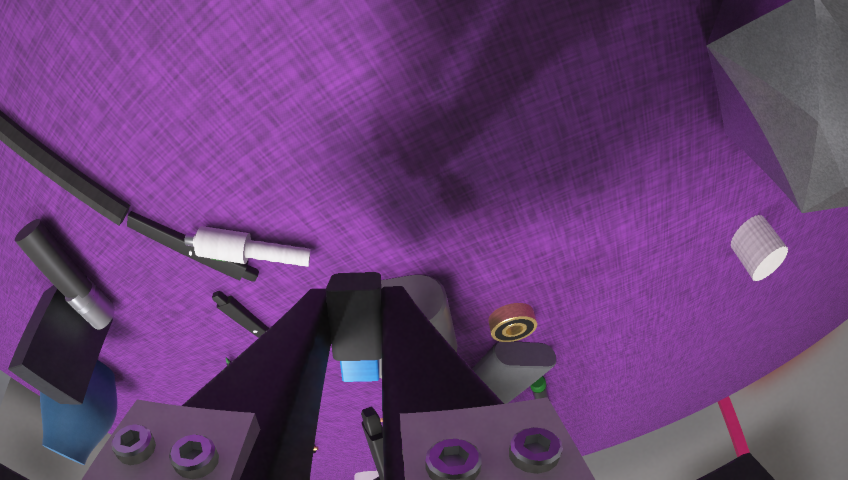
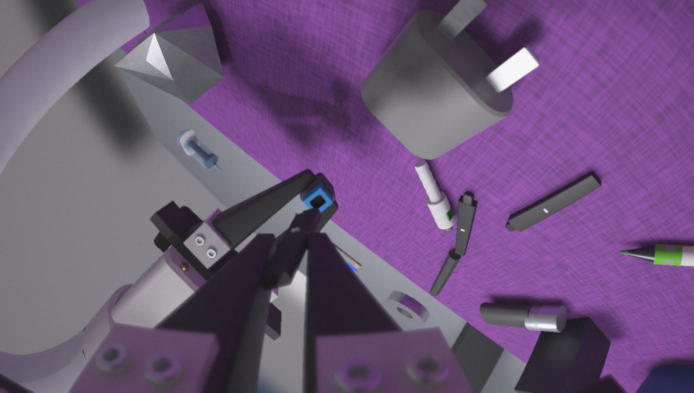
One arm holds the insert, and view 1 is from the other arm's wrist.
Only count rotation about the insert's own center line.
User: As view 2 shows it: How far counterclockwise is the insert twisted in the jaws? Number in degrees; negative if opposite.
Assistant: 18
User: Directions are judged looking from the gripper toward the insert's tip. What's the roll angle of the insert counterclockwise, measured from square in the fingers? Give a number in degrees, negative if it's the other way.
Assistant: 18
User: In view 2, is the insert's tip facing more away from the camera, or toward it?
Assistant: away
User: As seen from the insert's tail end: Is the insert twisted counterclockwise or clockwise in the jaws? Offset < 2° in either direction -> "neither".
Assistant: counterclockwise
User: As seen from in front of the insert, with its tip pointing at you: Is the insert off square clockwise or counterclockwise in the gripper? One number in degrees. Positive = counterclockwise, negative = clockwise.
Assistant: -18
